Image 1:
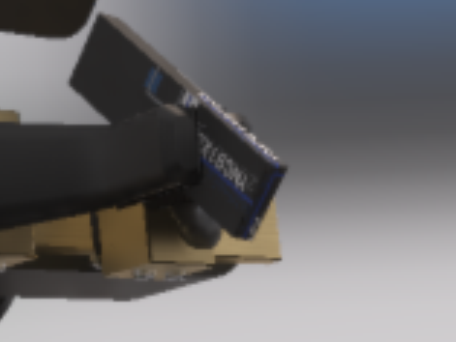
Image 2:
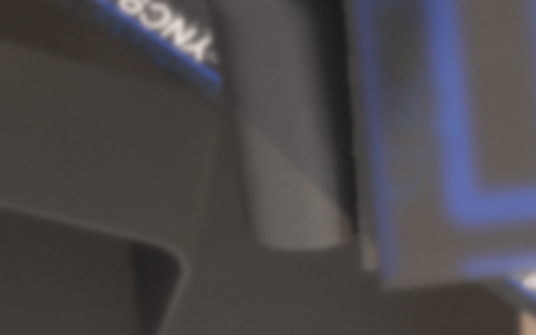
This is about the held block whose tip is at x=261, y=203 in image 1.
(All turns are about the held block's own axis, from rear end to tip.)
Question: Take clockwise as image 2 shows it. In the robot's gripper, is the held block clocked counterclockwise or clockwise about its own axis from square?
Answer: Counterclockwise

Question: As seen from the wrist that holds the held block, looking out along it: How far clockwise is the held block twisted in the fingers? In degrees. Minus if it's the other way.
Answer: -6

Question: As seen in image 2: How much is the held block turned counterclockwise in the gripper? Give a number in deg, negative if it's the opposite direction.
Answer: 6
